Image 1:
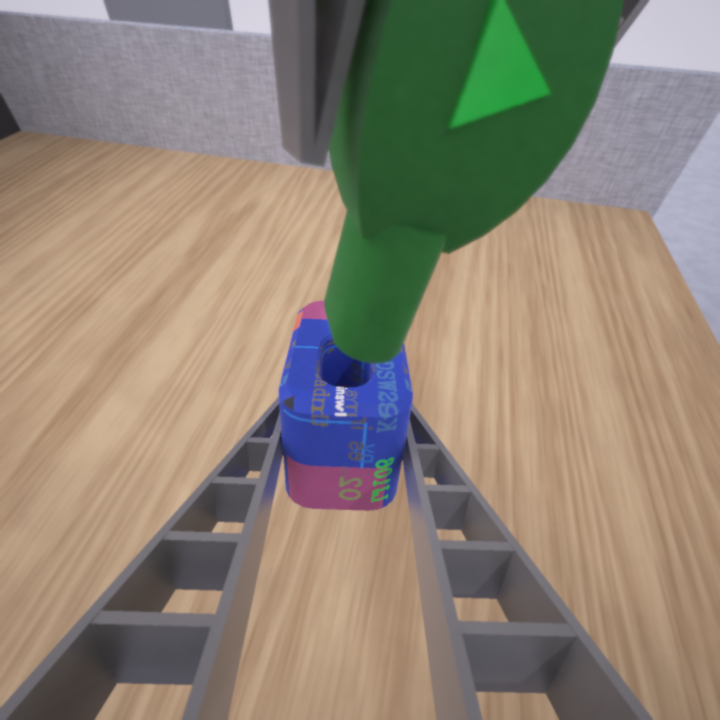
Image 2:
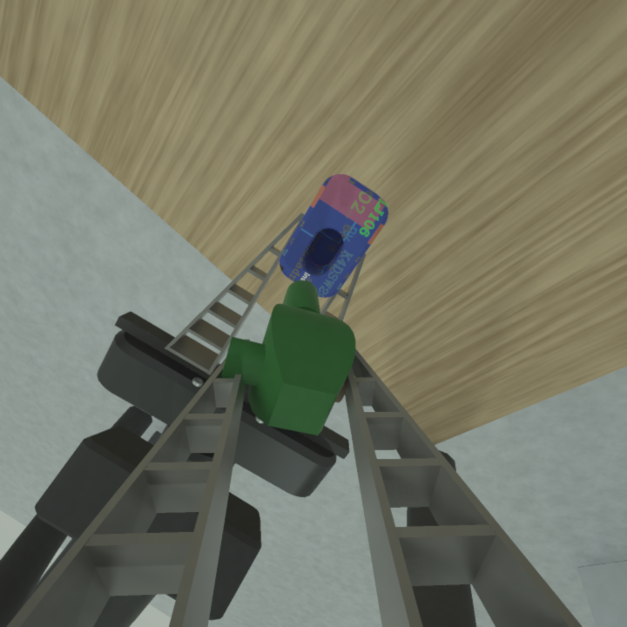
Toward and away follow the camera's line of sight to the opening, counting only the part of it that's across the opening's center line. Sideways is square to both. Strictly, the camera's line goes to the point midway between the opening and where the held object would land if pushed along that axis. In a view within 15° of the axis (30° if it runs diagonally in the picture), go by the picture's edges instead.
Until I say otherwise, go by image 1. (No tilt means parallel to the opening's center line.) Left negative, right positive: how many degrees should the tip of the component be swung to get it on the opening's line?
12°
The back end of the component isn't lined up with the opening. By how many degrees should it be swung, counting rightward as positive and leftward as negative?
-12°
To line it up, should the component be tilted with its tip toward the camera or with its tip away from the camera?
Tilt it 2° with its tip toward the camera.
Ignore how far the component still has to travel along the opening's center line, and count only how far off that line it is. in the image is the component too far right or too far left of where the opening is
too far right
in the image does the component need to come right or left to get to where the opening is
left
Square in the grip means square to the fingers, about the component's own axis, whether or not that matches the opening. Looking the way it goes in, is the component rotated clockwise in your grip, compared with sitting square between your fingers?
Yes
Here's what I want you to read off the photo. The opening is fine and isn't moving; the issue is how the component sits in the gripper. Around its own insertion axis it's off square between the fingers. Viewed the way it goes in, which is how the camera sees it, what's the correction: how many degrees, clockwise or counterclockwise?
16 degrees counterclockwise
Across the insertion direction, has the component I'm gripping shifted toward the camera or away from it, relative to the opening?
It has shifted toward the camera.
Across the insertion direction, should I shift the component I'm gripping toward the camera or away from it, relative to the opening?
I should shift it away from the camera.
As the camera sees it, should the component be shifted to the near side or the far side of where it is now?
the far side
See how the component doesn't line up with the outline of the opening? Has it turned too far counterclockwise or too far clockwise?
counterclockwise
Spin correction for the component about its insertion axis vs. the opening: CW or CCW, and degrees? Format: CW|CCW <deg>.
CW 13
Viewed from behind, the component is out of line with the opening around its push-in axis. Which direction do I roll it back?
Clockwise
